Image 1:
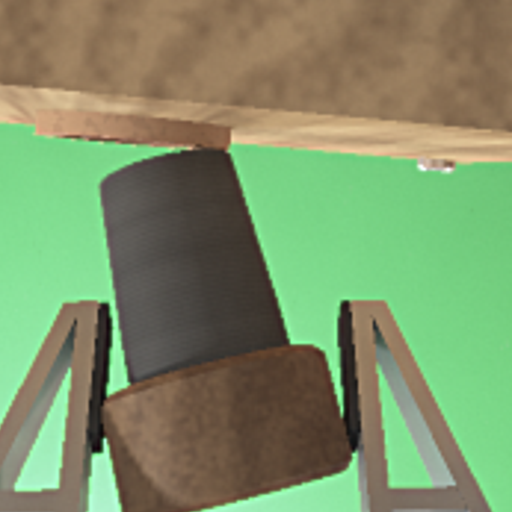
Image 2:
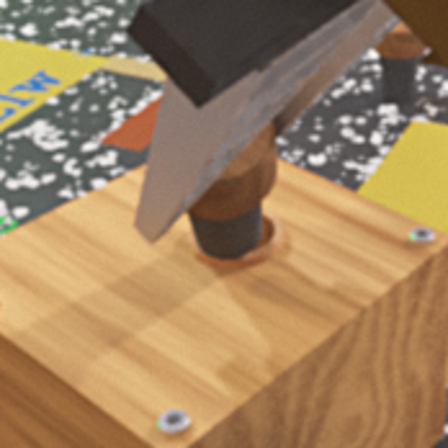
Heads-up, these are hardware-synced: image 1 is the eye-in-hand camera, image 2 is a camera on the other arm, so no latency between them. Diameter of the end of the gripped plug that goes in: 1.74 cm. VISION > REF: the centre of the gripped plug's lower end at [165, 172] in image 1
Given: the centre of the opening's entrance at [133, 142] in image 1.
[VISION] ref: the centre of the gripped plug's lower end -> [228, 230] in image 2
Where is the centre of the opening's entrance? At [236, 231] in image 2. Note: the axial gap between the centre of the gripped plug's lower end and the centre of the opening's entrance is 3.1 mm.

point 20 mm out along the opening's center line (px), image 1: [116, 319]
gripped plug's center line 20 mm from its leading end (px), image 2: [220, 179]
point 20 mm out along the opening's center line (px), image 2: [230, 157]
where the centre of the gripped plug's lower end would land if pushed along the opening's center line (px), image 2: [229, 242]
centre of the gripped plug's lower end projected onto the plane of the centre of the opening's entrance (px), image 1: [168, 145]
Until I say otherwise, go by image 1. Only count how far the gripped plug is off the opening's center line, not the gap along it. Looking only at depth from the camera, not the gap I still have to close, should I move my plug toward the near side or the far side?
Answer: Toward the far side.
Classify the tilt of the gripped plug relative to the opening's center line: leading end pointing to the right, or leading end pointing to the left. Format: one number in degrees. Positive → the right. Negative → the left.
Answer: -17.2
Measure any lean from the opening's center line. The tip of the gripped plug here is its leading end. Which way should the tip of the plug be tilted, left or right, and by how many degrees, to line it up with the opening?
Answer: Right, 17.2 degrees
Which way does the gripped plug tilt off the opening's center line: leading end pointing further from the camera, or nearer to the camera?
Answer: further
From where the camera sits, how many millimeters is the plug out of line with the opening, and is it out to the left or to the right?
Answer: 3.9 mm, to the right
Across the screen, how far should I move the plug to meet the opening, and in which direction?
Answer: 3.9 mm to the left
